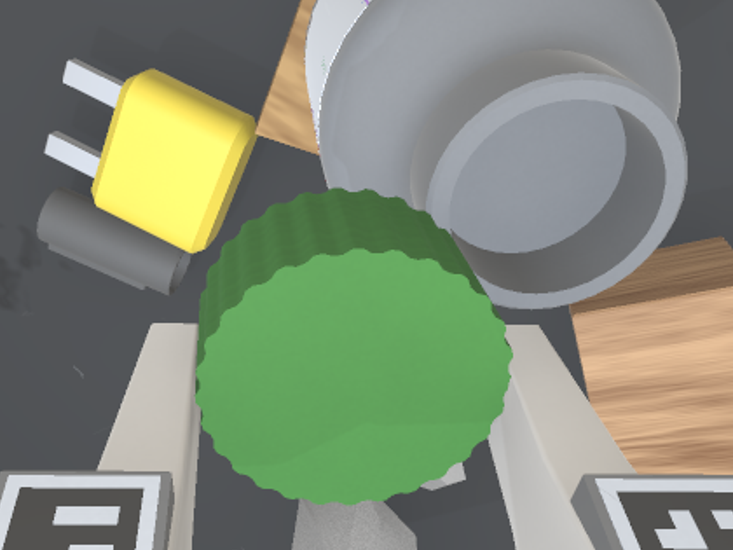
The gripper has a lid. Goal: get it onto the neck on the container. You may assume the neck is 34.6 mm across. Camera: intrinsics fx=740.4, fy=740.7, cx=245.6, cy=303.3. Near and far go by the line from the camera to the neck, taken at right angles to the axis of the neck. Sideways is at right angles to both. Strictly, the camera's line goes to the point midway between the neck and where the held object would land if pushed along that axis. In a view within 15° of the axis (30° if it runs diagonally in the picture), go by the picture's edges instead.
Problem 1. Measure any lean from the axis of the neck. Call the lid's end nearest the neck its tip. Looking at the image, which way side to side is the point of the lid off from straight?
Left
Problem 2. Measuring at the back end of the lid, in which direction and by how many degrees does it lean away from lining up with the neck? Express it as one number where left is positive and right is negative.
-3°
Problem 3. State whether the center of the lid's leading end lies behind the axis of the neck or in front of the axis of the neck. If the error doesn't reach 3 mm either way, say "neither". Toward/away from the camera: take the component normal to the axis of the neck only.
neither
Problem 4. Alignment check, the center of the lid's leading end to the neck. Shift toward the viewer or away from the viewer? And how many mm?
toward, 1.7 mm
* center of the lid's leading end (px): (335, 315)
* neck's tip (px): (555, 203)
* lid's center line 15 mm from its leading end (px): (349, 376)
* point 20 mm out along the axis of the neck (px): (614, 276)
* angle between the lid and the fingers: 11 degrees
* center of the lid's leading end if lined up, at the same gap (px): (561, 210)
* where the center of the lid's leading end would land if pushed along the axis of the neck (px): (333, 306)
